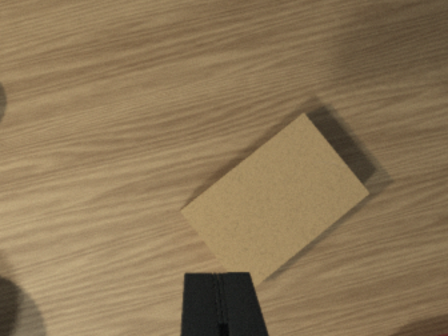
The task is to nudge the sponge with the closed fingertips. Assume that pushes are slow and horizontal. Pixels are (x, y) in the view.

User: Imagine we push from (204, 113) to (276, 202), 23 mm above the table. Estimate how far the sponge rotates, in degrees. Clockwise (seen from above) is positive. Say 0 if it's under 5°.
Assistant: 0
